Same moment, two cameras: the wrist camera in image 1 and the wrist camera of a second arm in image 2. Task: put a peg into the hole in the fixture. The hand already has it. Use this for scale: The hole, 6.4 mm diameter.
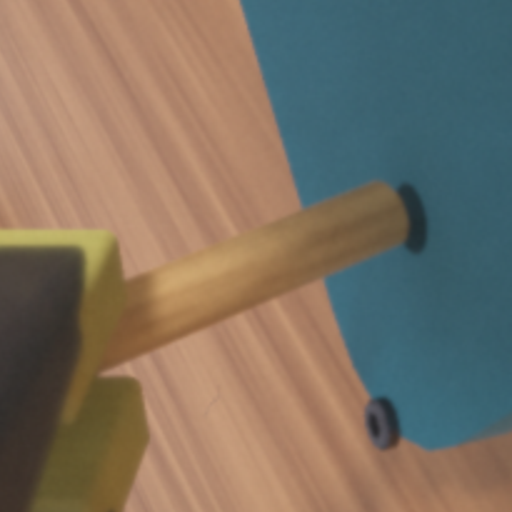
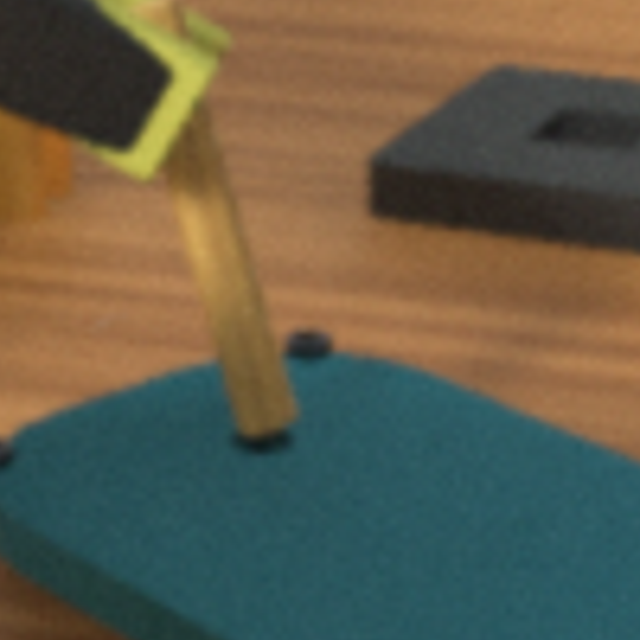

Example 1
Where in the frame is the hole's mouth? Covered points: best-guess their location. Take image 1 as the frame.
[410, 218]

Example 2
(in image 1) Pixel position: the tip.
[385, 213]

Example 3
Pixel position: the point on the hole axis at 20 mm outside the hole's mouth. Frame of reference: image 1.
[193, 256]

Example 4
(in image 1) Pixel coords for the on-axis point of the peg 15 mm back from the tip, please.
[245, 271]

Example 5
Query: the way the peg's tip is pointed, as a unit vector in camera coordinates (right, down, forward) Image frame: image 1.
[0.70, -0.37, 0.61]

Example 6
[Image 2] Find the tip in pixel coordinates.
[268, 422]

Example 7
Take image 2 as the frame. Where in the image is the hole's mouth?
[262, 440]

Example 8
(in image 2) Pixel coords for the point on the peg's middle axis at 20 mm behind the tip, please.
[212, 229]

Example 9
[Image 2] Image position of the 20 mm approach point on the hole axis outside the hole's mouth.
[255, 247]

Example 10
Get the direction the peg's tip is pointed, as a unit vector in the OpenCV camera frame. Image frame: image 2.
[0.26, 0.92, 0.29]

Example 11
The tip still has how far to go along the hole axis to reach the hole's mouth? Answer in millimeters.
2.1 mm

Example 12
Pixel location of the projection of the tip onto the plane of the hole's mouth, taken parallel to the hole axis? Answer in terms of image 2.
[269, 442]

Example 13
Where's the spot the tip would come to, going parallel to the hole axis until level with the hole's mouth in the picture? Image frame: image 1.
[407, 209]

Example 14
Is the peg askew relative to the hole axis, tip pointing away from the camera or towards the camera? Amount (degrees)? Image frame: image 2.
6 deg towards

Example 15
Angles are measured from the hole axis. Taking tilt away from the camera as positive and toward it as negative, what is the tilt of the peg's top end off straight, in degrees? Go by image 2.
+6°

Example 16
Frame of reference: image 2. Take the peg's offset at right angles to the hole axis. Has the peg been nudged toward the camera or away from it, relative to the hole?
Toward it

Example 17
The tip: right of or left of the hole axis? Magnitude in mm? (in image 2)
0.6 mm right

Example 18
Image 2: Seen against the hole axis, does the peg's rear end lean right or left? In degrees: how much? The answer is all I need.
13 deg left

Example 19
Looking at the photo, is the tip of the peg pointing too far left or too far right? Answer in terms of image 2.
It's pointing too far right.
